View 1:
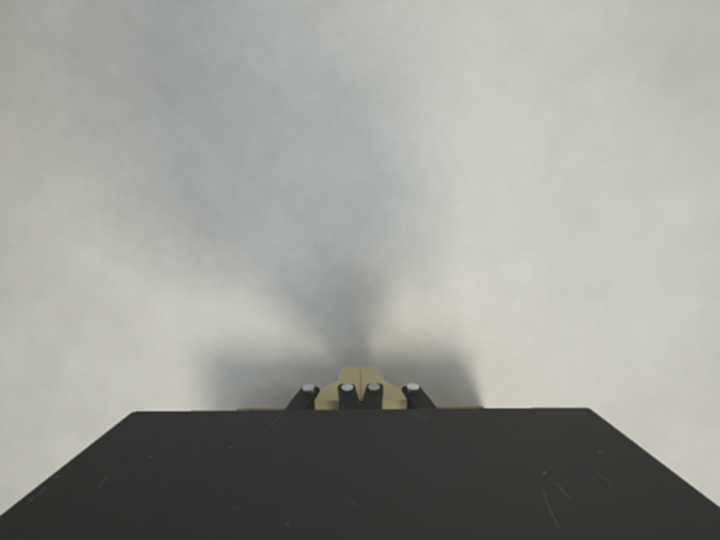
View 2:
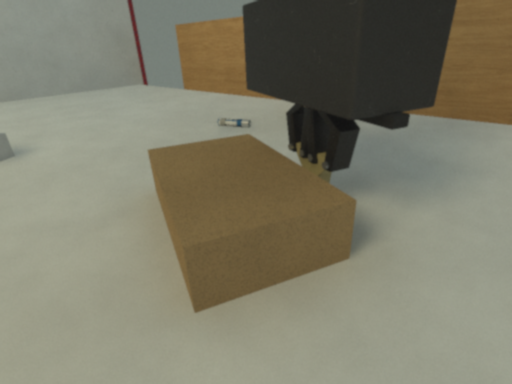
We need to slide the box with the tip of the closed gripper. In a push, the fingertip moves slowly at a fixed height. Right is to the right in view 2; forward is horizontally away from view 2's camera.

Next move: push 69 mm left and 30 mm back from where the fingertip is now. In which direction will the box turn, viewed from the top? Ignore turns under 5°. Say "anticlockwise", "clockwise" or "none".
none
